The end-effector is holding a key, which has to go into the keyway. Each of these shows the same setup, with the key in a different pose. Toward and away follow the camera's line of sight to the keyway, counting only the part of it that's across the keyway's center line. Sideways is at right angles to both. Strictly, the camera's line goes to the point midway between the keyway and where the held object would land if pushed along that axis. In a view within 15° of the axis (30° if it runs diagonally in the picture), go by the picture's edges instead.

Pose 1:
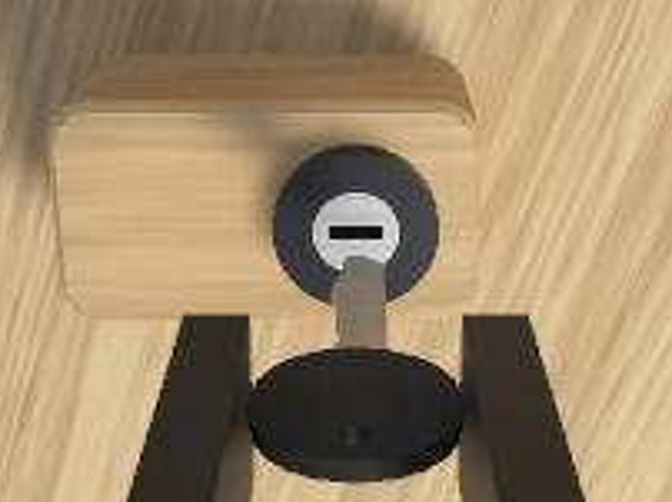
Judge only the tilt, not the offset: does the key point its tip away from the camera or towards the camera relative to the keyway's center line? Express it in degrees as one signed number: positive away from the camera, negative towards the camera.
0.0
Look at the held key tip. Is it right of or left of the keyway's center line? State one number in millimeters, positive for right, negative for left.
0.0
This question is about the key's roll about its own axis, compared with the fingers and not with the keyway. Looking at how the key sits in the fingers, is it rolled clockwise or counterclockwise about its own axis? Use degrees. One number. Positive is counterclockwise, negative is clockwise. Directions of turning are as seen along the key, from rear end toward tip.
0.0
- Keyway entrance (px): (355, 233)

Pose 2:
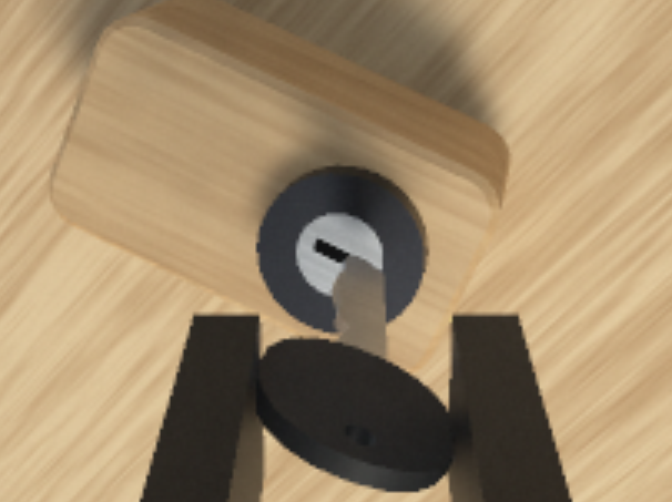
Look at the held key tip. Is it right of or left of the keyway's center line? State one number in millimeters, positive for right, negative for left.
2.7
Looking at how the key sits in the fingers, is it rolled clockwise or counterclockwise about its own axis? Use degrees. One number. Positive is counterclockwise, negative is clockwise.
-21.9
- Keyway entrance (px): (339, 255)

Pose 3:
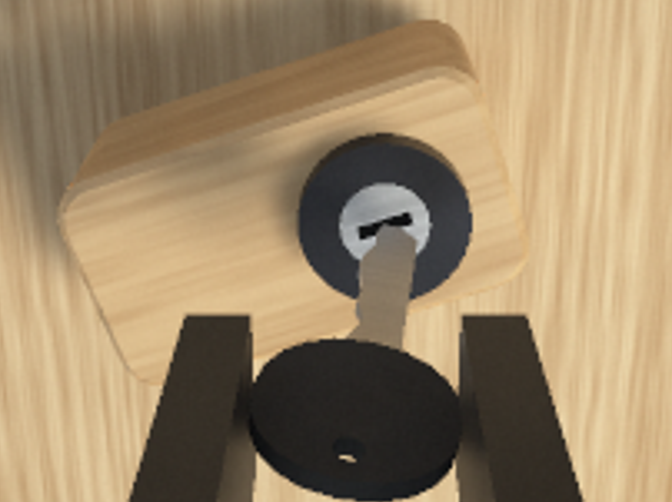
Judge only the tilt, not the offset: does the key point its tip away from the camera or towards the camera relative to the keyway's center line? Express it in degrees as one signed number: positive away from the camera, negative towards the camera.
-6.4
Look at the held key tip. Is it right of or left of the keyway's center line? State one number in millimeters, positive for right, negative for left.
0.9
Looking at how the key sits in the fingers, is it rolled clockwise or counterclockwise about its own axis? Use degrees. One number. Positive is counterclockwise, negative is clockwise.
-7.6
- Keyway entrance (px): (384, 225)

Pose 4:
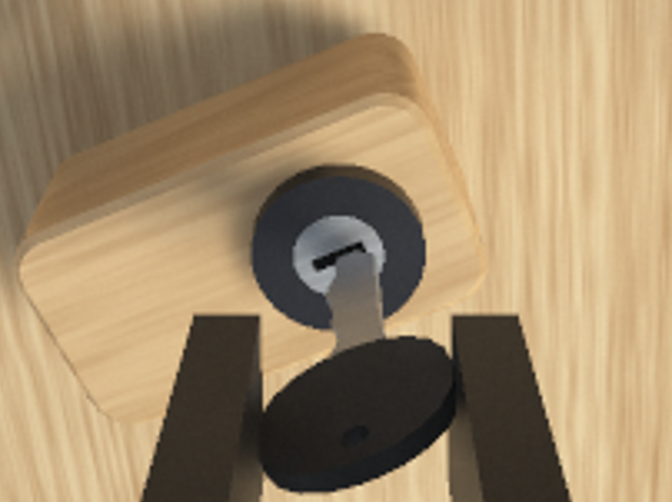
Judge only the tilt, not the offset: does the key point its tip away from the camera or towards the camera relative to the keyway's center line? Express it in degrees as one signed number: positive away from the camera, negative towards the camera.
3.8
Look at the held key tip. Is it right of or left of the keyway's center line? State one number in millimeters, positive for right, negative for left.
1.6
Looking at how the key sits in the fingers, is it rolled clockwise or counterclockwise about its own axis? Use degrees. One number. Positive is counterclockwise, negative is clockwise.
22.0
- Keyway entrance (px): (338, 256)

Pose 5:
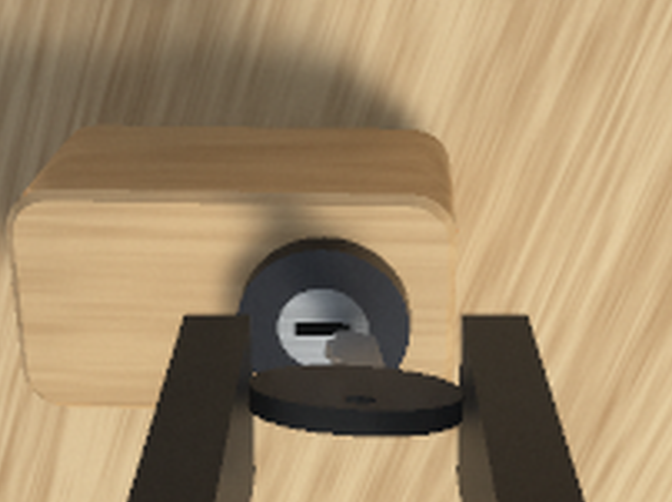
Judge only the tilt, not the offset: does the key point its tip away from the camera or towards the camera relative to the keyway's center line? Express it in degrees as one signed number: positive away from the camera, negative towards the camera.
20.0
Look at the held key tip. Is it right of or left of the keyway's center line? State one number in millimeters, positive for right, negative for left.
4.1
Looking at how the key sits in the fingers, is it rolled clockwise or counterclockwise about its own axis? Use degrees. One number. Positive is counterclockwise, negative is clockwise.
-3.2
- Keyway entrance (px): (322, 329)

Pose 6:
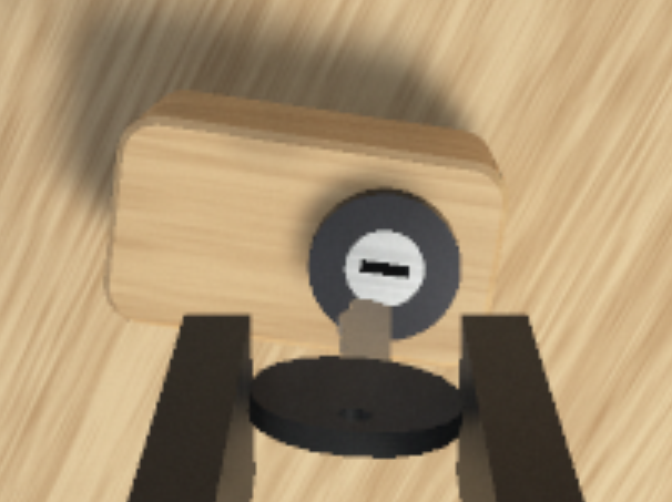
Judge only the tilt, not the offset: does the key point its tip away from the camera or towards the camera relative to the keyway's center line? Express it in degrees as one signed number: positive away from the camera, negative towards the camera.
3.3
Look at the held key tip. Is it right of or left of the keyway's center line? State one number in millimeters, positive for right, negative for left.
-3.7
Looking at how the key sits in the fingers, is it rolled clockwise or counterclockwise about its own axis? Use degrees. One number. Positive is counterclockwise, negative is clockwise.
-4.2
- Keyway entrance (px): (384, 269)

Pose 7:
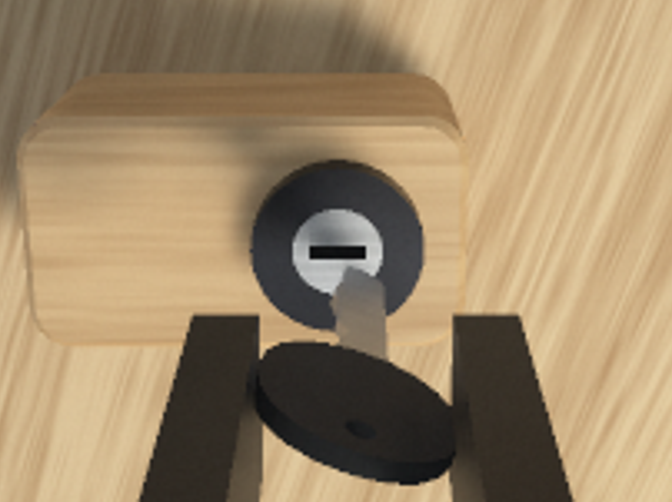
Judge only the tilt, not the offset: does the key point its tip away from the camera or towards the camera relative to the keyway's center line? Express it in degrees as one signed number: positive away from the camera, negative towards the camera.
0.3
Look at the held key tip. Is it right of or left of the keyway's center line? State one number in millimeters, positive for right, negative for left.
2.9
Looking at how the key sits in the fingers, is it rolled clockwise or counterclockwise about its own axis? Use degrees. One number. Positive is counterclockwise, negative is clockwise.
-19.2
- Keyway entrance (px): (337, 252)

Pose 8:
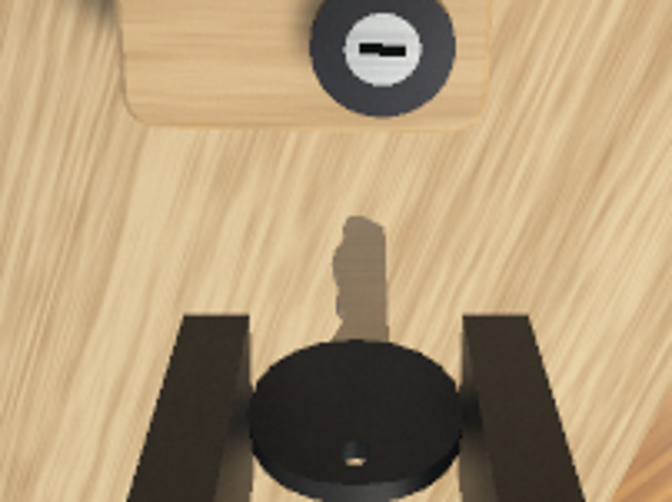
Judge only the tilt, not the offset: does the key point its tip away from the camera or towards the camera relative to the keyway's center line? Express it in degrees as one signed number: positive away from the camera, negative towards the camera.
-5.7
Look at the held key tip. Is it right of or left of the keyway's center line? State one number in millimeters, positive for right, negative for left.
-5.5
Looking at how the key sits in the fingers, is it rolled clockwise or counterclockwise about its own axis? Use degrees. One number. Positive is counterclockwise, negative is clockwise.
0.0
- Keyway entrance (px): (382, 49)
